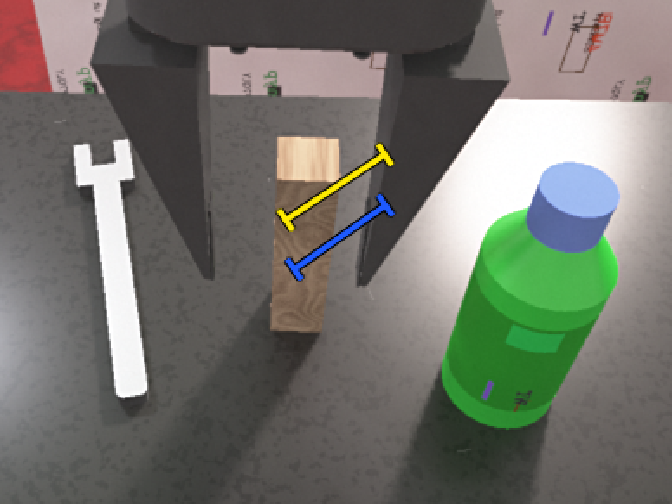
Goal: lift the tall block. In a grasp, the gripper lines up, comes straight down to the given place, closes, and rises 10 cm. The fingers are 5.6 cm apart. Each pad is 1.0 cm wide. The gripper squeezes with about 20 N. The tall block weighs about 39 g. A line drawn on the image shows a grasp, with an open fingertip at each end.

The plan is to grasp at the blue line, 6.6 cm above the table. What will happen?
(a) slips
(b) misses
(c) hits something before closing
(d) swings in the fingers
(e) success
a
